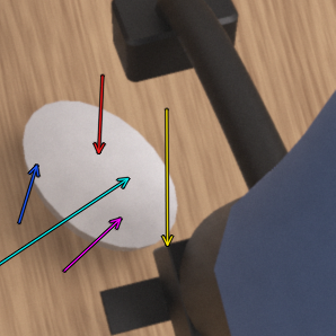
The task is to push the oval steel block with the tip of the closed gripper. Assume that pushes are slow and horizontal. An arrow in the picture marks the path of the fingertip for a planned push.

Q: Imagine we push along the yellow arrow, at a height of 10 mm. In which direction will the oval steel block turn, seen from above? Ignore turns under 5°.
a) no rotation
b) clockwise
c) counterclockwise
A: b
